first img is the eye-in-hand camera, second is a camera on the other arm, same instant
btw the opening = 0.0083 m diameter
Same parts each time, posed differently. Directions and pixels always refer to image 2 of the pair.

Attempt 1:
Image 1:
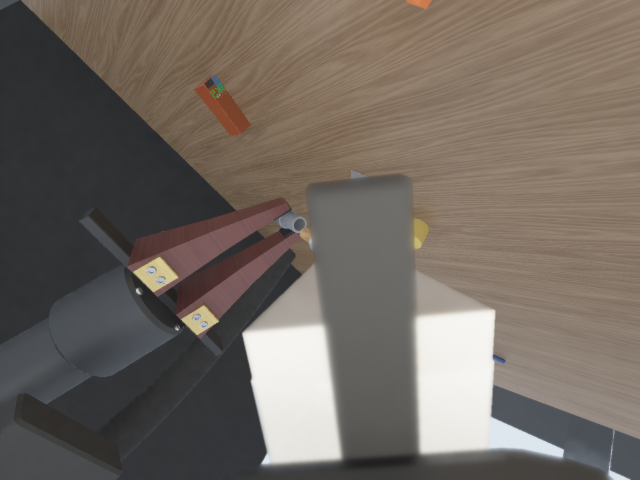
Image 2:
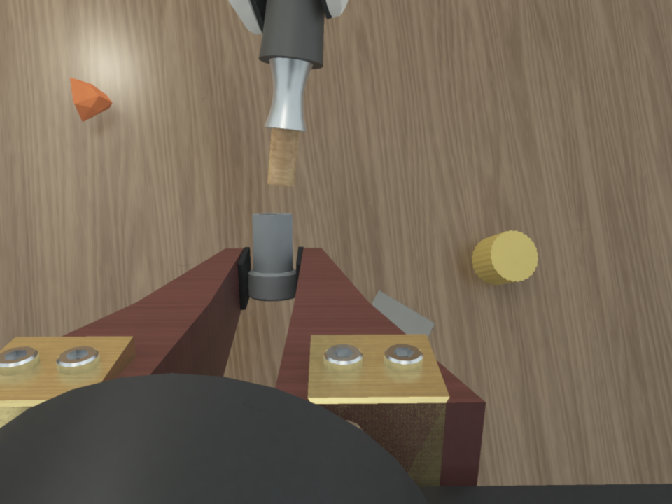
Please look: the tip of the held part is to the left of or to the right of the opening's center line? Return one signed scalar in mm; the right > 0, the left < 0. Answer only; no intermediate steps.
2.5

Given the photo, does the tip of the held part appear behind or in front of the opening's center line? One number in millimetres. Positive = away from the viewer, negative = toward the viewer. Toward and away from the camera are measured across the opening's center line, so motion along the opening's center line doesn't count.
-2.3

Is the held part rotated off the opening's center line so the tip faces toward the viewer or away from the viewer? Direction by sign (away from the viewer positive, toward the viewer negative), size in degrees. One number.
2
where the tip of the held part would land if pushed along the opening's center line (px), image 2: (281, 214)

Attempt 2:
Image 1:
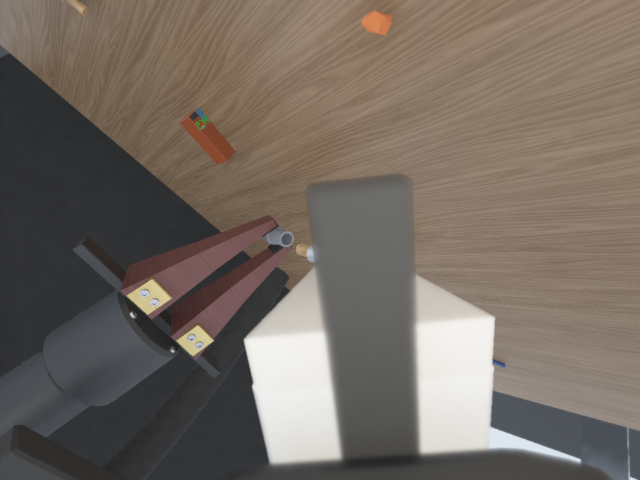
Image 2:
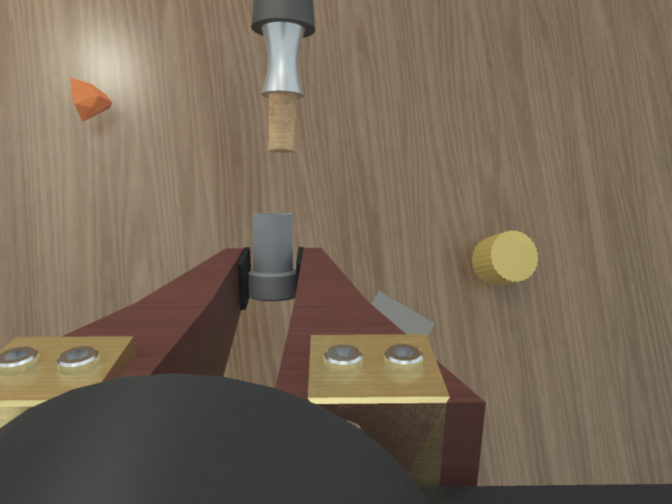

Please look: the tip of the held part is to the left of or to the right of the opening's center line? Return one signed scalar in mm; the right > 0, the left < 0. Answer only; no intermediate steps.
2.9

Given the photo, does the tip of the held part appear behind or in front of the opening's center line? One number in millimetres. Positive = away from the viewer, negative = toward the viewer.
-1.7

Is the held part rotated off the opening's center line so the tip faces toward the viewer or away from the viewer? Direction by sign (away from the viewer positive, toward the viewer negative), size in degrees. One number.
-3
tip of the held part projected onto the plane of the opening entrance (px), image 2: (282, 214)

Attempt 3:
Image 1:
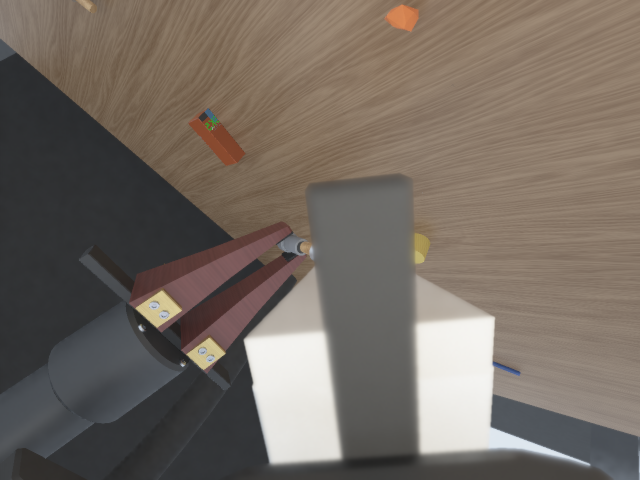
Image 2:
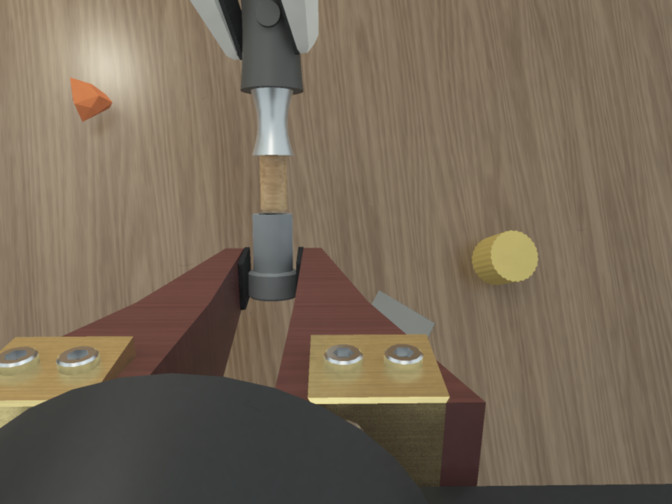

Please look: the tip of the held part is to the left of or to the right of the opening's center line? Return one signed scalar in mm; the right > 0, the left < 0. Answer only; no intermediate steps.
0.5

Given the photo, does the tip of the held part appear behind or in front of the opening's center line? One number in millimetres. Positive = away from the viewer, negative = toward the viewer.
1.2

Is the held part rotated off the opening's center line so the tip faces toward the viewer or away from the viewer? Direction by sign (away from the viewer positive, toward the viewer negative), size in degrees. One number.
0
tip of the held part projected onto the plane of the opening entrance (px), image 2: (274, 213)

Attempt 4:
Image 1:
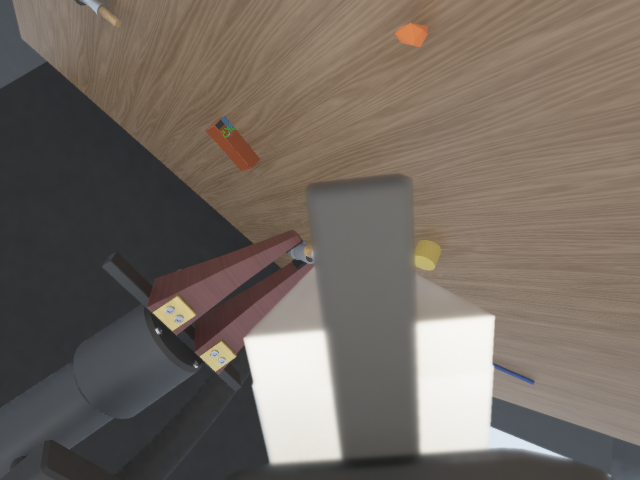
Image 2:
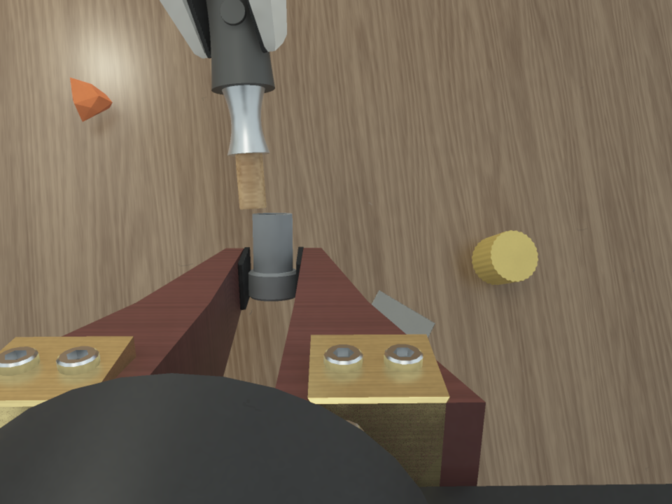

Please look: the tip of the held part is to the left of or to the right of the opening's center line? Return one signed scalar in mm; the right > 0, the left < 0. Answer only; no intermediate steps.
-5.4

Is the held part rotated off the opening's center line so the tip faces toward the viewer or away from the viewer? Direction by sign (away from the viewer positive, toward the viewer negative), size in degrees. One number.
-2
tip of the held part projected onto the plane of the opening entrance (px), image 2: (253, 213)

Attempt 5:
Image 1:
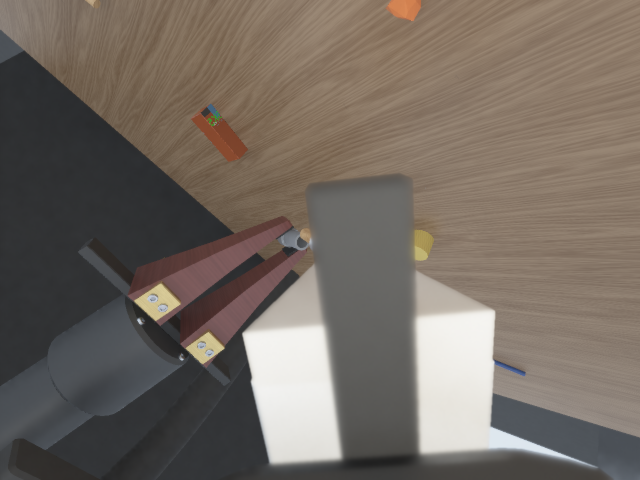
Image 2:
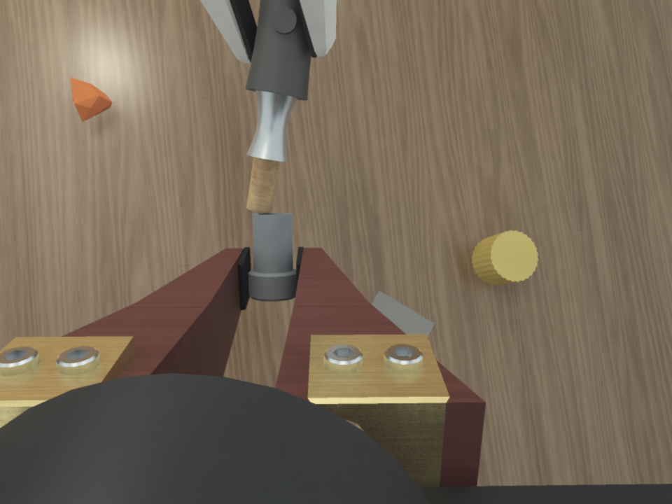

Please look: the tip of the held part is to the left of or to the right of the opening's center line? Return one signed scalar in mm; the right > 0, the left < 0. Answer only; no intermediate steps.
-3.8

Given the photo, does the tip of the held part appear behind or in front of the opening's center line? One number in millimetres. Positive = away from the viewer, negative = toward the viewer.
4.6

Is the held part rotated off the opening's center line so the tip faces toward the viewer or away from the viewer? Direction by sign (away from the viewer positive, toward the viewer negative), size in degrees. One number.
6
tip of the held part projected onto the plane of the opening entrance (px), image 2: (259, 213)

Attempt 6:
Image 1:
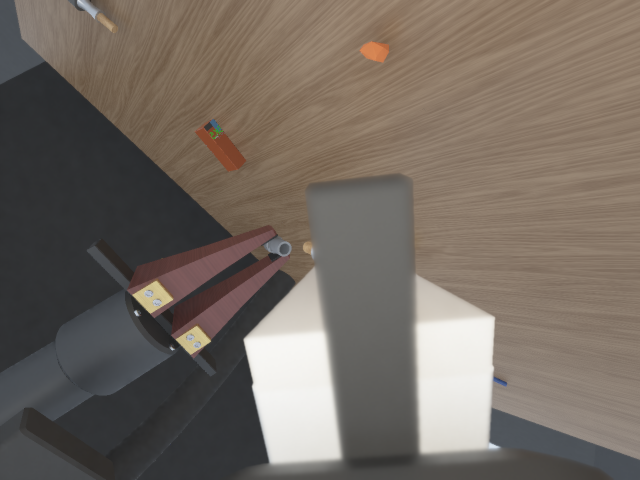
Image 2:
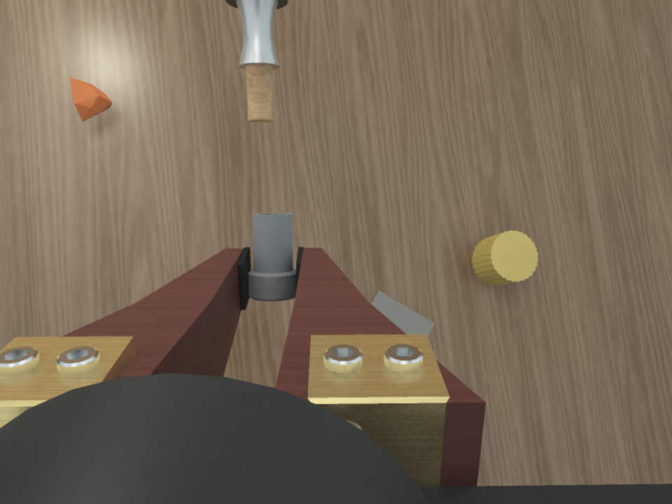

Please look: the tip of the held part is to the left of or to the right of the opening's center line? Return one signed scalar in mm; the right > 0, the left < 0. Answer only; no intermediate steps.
-2.8

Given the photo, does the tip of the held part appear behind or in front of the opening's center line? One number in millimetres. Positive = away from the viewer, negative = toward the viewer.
7.6

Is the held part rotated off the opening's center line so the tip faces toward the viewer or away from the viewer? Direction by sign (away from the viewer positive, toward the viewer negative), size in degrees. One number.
0
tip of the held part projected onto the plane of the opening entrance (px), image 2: (262, 212)
